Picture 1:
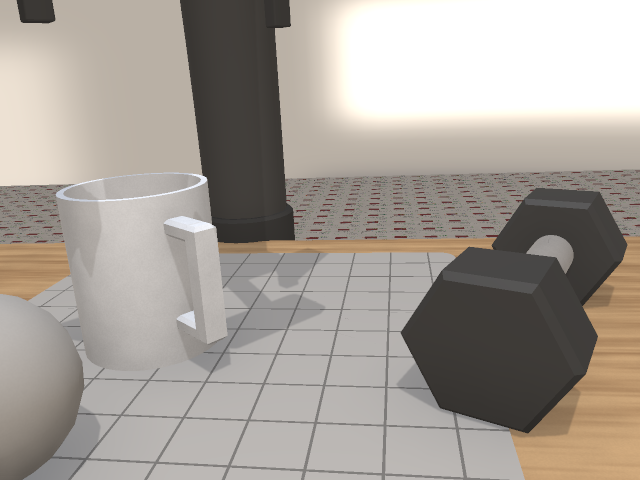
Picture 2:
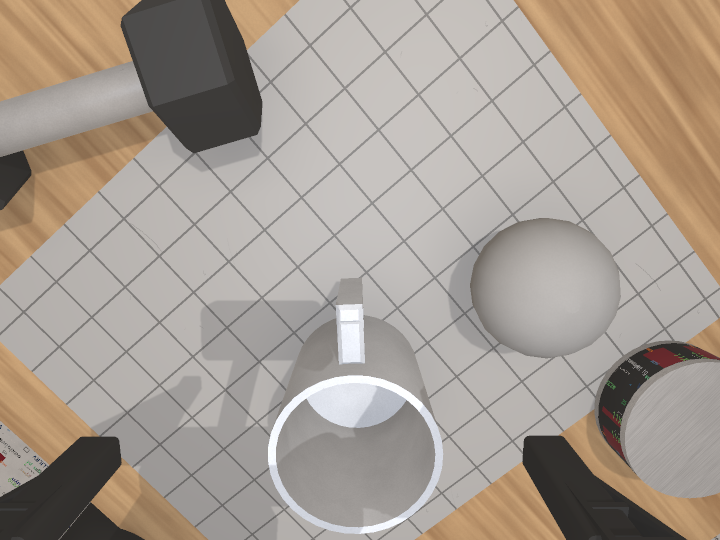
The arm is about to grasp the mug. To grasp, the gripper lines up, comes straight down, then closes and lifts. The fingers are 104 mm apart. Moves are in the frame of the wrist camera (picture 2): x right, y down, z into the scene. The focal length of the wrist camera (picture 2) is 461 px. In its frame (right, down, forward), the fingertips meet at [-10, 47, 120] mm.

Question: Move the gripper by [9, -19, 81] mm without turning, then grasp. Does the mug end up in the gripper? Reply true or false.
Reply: false

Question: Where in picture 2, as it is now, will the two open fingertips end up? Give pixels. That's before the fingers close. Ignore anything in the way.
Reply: [237, 333] and [476, 333]

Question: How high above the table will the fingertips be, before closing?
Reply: 84 mm
